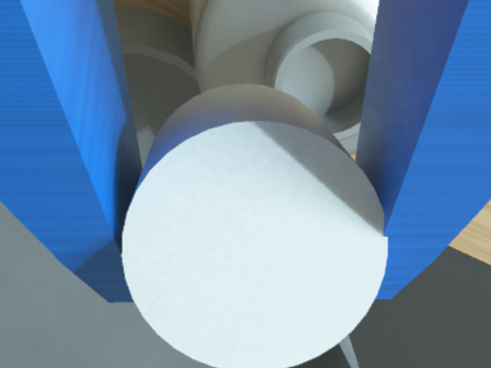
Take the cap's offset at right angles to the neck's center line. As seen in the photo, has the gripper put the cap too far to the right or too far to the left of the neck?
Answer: It has put it too far to the left.

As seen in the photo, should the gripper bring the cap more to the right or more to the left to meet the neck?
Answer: It should bring it more to the right.

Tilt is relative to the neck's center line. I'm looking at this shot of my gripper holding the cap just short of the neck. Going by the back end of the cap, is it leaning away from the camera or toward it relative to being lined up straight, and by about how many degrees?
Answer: Toward the camera, 13°

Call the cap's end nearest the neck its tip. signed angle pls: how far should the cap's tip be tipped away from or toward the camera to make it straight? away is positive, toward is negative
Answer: -13°

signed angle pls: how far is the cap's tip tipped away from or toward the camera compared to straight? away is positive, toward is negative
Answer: +13°
